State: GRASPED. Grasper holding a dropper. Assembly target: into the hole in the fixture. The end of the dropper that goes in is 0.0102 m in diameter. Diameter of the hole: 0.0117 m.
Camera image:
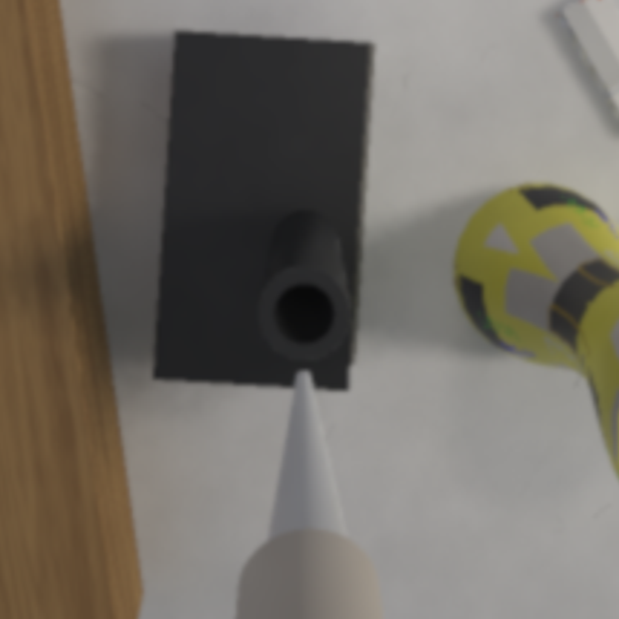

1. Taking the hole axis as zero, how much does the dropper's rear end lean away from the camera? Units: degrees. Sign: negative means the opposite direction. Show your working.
Leading end at (303, 376)
30 mm back along its center line: (307, 531)
If it were straight, that would be at (301, 487)
The difference has a component of 46.8 px further from the camera
At about 8.86 px/mm, that's 46.8 / 8.86 = 5.3 mm
Its rear end leans asin(5.3 / 30) = 10° that way, so its leading end points nearer to the camera
Answer: 10

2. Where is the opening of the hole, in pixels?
(304, 313)

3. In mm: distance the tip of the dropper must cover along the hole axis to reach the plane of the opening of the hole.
29.2 mm

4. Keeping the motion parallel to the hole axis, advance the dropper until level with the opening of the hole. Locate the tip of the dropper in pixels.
(304, 313)
